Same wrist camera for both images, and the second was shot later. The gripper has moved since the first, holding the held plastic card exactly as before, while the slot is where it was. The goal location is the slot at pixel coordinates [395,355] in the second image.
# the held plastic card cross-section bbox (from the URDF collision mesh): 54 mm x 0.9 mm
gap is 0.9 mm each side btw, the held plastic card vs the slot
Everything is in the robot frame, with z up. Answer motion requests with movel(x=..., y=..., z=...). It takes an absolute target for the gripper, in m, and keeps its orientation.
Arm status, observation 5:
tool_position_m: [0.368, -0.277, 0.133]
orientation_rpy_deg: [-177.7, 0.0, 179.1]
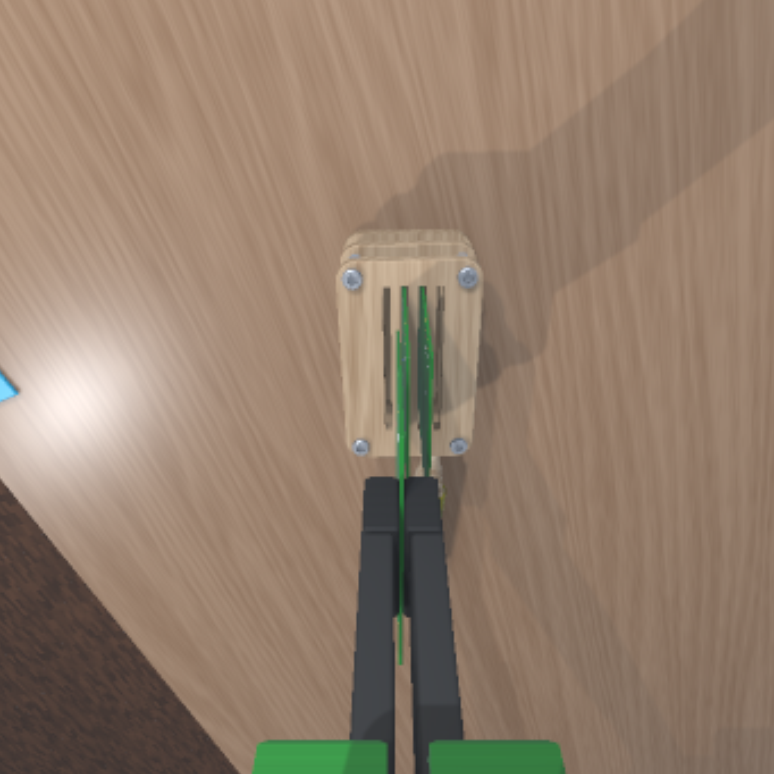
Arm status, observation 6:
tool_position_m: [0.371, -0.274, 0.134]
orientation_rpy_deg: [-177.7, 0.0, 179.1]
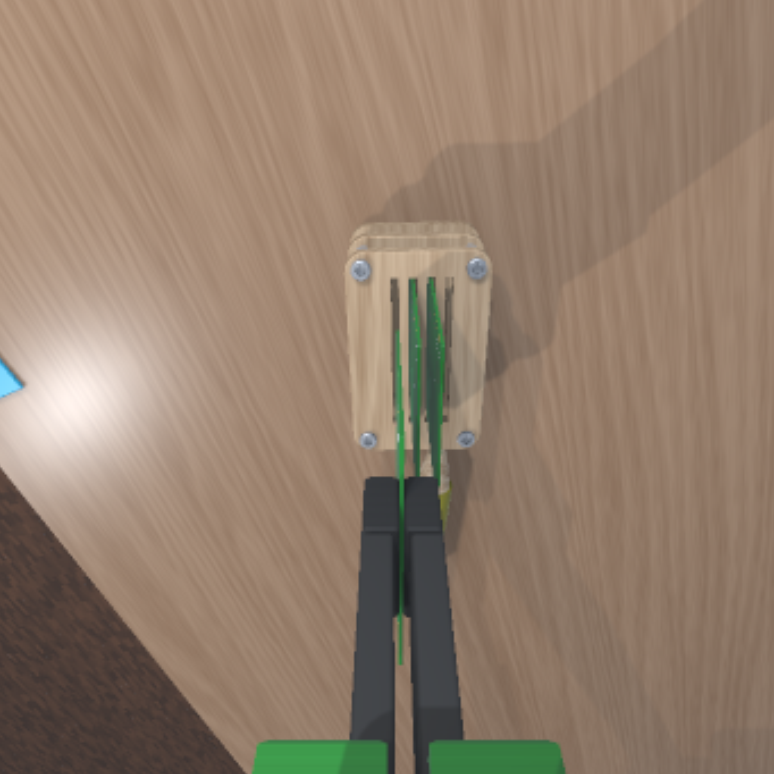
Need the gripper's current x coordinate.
0.371 m
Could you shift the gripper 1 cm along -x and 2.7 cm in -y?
movel(x=0.361, y=-0.301, z=0.134)
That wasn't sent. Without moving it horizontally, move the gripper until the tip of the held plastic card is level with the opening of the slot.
movel(x=0.371, y=-0.274, z=0.114)
